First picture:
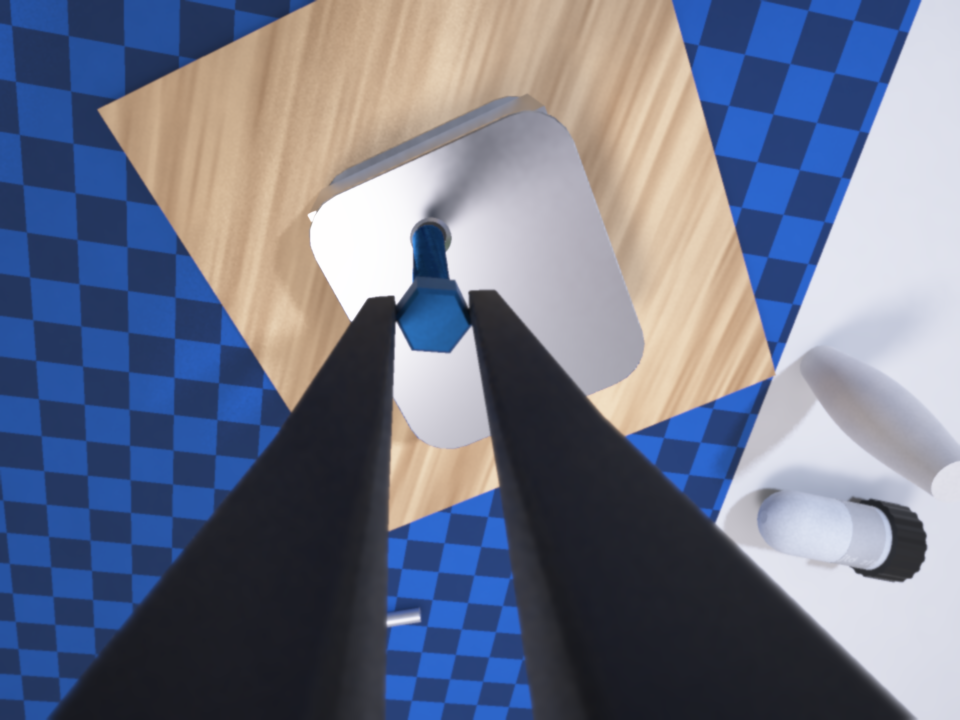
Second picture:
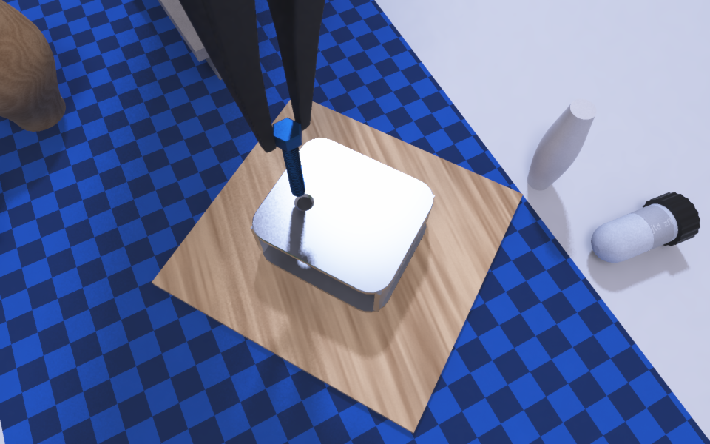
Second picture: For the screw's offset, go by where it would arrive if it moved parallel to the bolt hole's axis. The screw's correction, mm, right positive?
2 mm

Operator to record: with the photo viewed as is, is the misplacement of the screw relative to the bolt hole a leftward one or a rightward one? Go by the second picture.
Leftward

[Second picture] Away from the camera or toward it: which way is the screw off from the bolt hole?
away
